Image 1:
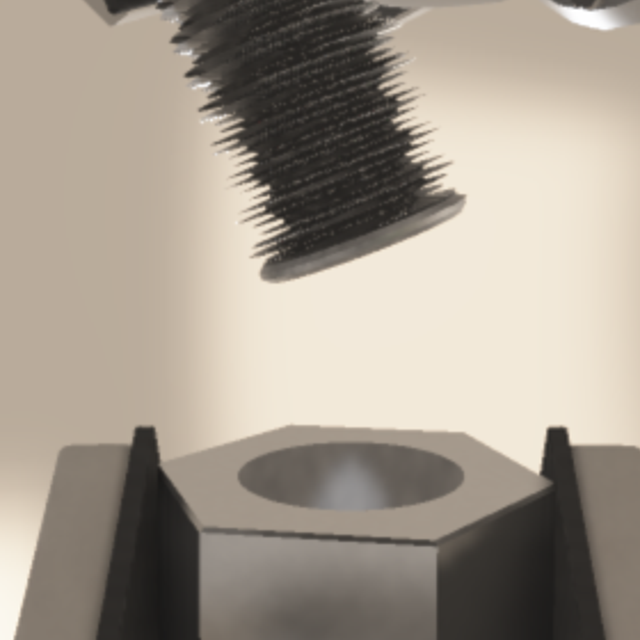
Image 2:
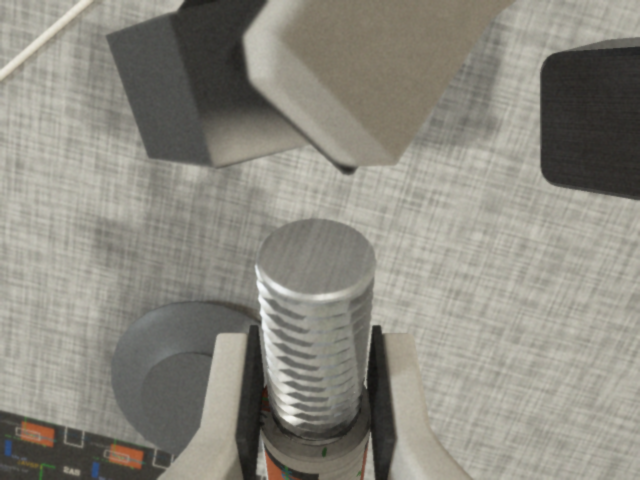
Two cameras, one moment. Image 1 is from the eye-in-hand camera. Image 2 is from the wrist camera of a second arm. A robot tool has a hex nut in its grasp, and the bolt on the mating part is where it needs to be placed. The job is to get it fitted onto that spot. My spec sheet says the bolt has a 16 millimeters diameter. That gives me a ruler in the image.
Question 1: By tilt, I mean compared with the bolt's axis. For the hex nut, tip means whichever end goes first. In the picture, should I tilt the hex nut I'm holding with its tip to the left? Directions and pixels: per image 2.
Yes
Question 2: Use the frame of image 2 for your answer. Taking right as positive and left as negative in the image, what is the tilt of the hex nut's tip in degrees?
11°
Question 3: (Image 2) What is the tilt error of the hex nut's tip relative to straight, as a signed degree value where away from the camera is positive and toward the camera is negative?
-17°
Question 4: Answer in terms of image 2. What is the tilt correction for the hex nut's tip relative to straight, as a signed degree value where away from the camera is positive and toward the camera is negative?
+17°
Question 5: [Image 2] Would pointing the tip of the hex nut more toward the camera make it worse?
Yes
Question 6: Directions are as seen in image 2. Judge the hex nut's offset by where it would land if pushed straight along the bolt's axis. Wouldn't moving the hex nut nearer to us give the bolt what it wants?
Yes
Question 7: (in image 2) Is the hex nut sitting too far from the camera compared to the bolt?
Yes
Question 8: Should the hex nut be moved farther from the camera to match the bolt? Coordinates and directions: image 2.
No
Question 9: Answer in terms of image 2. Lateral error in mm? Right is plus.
-4.5 mm
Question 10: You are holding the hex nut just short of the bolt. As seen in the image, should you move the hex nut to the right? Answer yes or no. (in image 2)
Yes
